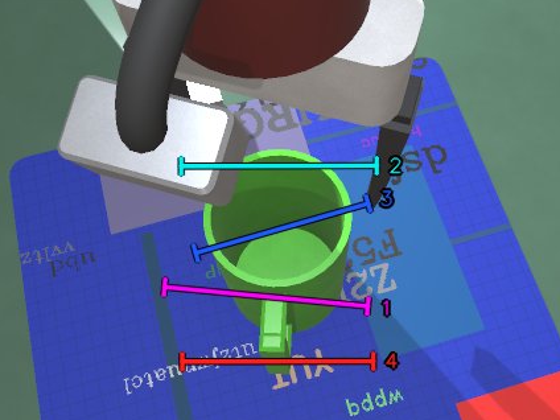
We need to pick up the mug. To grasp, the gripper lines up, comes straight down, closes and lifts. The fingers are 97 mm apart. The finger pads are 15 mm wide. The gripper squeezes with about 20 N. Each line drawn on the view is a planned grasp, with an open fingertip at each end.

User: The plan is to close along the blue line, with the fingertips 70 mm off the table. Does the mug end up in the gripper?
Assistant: Yes.
